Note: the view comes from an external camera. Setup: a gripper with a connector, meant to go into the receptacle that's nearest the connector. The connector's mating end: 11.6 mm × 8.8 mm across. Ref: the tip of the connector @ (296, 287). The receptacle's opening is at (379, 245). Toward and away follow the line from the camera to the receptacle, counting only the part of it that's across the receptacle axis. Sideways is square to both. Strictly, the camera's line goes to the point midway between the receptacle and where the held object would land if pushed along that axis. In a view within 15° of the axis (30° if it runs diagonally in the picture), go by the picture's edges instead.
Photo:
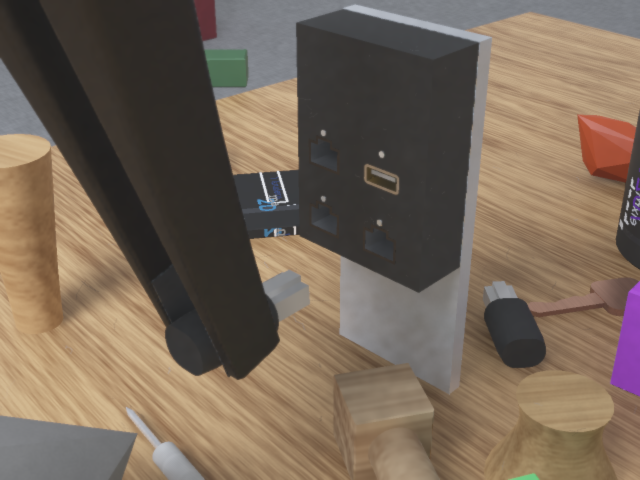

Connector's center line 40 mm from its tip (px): (191, 346)
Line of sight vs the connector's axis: 56 degrees
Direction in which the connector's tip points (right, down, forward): [0.71, -0.38, 0.59]
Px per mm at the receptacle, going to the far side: 2.1
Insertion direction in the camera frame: [0.70, -0.36, 0.62]
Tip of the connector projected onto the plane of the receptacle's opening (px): (376, 244)
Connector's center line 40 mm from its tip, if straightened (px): (192, 344)

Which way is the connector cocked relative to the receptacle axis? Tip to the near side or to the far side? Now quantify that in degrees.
Near side, 2 degrees

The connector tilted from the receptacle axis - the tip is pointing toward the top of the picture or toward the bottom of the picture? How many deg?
0 degrees

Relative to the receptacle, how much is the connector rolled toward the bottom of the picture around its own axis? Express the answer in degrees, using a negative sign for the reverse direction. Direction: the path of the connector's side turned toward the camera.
-2

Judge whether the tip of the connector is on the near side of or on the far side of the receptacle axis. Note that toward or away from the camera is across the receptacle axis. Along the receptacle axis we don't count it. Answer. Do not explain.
Far side
